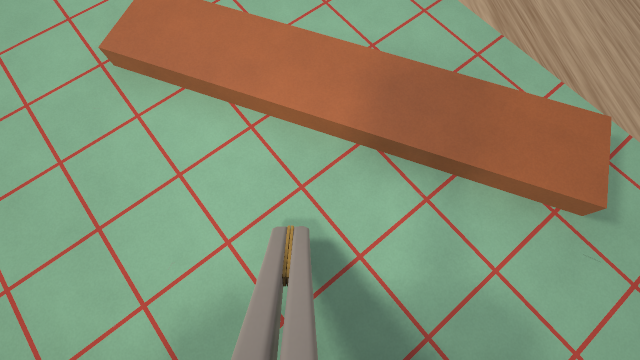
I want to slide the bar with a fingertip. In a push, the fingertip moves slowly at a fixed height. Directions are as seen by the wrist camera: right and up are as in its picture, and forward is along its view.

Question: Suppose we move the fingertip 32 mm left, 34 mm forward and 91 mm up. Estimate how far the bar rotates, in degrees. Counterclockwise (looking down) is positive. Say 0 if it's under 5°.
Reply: -16

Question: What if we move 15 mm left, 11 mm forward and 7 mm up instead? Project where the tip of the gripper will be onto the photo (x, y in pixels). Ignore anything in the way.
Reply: (257, 209)

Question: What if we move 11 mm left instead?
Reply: (262, 230)

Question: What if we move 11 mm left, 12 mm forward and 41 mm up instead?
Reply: (266, 127)

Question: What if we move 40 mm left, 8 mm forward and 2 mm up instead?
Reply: (194, 222)
